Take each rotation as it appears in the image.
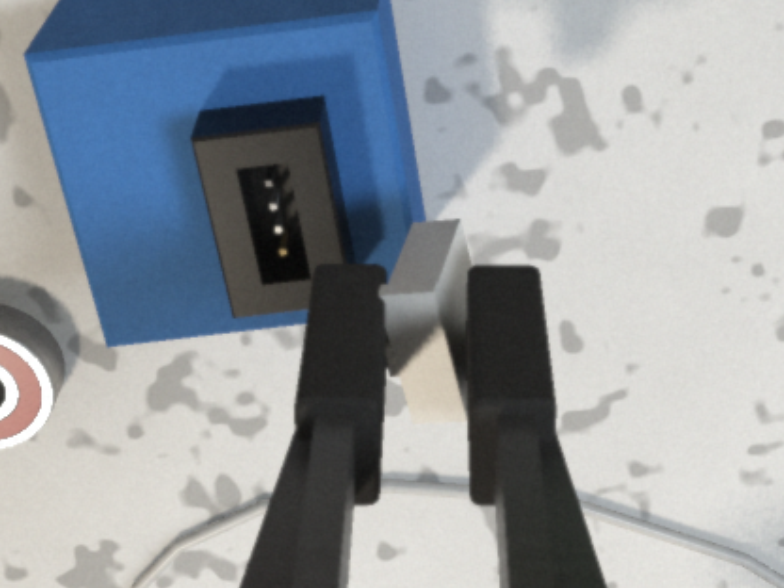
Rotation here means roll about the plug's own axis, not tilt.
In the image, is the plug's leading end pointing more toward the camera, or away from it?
away
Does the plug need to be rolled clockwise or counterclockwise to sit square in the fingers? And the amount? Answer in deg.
clockwise, 13 degrees
